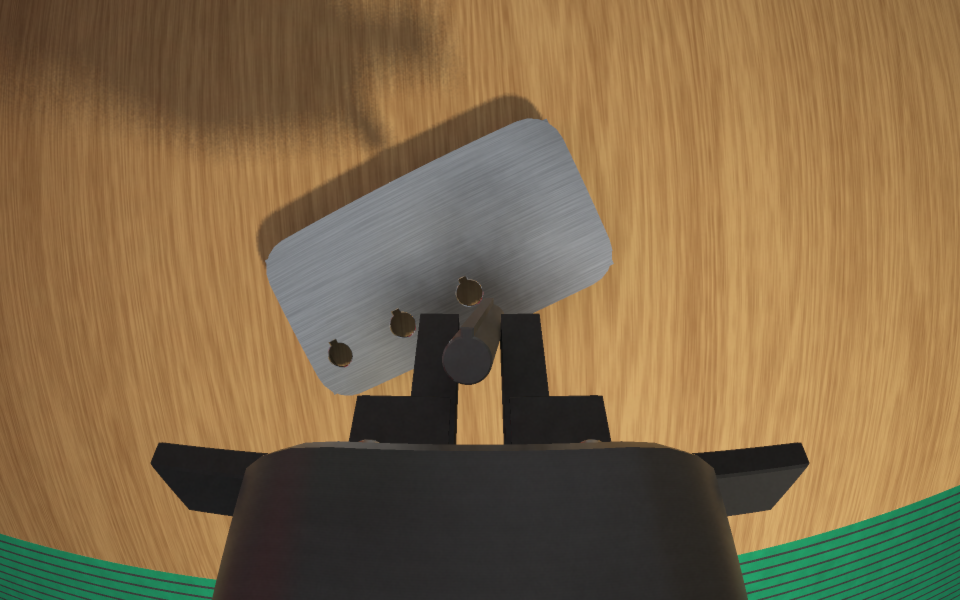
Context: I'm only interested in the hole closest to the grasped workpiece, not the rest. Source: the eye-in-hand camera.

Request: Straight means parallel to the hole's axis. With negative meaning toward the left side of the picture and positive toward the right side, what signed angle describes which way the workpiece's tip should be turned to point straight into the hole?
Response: -5°
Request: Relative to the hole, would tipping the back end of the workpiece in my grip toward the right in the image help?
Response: Yes
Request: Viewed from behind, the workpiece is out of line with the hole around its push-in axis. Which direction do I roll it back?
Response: Counterclockwise
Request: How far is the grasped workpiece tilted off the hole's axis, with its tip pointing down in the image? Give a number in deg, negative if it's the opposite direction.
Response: 4
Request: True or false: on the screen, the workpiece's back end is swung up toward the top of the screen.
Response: True
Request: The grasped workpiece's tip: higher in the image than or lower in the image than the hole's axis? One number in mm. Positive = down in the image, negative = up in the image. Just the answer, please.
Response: -0.1
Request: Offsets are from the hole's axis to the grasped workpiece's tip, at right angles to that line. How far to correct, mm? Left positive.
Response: 6.7 mm
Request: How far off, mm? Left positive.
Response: -6.7 mm
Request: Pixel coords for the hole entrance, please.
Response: (469, 293)
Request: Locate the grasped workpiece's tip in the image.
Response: (489, 319)
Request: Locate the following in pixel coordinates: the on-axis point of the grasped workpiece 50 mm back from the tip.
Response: (470, 354)
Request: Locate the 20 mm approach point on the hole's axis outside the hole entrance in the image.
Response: (468, 301)
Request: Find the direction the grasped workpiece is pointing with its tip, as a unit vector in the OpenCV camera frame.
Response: [0.09, -0.10, 0.99]
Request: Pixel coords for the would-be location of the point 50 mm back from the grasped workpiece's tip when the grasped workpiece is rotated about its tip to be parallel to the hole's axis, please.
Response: (493, 370)
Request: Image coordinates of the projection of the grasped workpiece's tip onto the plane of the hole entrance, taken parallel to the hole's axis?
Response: (486, 292)
